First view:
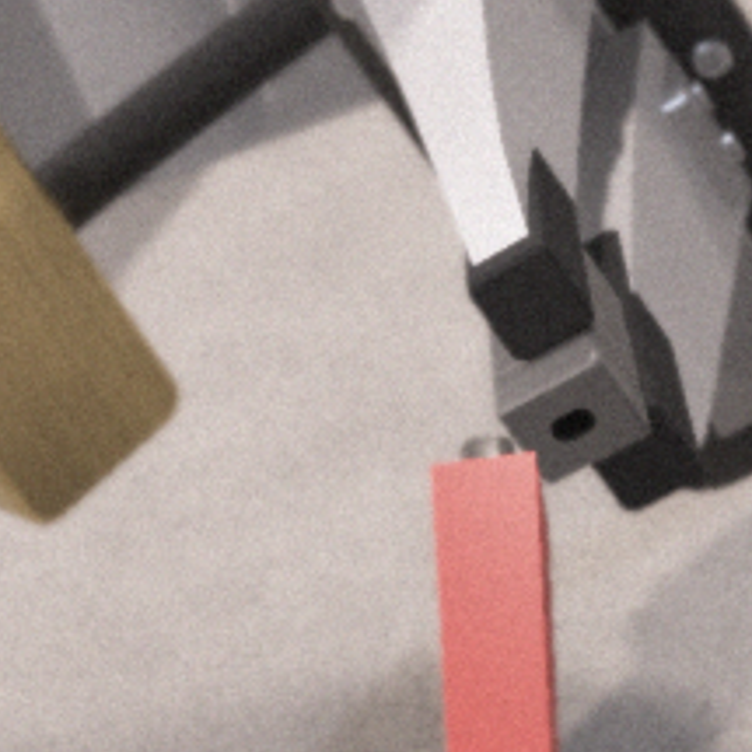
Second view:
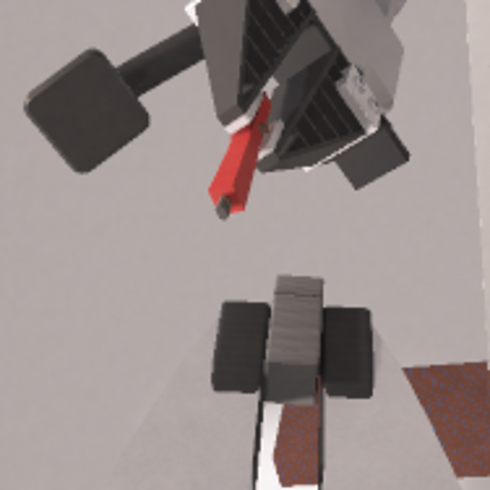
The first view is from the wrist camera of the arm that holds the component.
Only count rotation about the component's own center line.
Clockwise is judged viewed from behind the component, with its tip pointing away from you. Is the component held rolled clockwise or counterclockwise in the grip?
counterclockwise

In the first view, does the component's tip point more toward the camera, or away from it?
away

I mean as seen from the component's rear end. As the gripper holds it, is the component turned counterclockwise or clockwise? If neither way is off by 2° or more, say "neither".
counterclockwise
